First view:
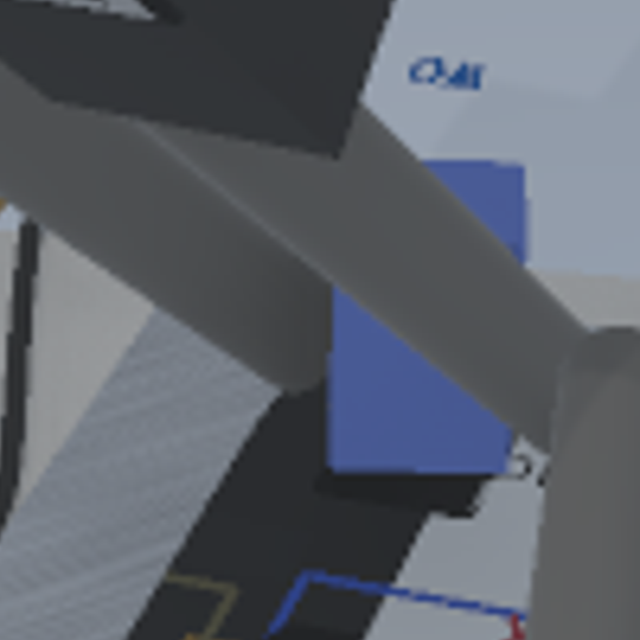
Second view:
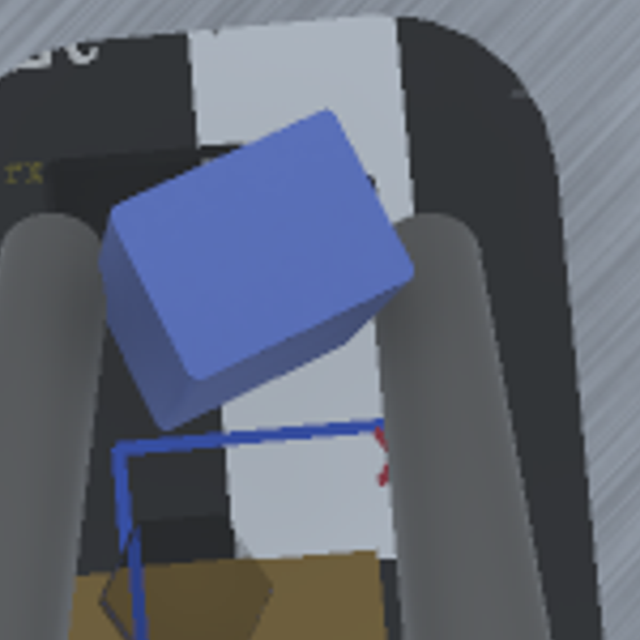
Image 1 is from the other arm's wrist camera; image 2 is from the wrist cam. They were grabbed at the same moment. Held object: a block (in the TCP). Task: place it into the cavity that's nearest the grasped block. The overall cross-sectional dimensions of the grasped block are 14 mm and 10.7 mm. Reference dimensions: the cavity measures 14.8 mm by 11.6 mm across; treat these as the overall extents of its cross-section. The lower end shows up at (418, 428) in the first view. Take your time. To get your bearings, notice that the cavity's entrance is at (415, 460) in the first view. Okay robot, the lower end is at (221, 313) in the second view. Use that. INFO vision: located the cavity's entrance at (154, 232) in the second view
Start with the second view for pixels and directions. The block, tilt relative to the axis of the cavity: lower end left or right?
left
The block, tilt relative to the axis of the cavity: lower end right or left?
left
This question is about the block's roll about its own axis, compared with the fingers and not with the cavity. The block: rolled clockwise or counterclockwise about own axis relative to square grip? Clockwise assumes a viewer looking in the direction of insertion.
counterclockwise
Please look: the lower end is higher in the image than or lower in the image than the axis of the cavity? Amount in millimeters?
7 mm lower
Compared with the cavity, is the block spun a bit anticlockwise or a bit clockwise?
anticlockwise
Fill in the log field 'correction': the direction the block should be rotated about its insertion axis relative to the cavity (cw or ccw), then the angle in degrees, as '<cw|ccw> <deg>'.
cw 21
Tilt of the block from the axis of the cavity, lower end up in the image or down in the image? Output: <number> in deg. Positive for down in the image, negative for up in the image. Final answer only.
6
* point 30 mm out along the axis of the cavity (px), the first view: (367, 171)
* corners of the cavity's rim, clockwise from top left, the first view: (359, 402), (520, 429), (473, 521), (307, 492)
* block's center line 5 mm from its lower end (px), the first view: (421, 378)
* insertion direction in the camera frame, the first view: [0.04, 0.73, 0.68]
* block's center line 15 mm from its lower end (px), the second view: (248, 267)
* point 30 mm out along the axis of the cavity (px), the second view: (122, 172)
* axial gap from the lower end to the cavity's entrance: 11 mm
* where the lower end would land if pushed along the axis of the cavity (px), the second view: (225, 325)
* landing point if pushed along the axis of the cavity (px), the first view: (434, 525)
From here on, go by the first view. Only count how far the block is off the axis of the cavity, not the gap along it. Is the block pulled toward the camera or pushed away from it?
pulled
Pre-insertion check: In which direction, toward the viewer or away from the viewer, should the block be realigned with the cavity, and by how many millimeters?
Away from the viewer, 8 mm
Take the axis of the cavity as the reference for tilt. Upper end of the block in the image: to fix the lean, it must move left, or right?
left
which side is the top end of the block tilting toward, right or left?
right
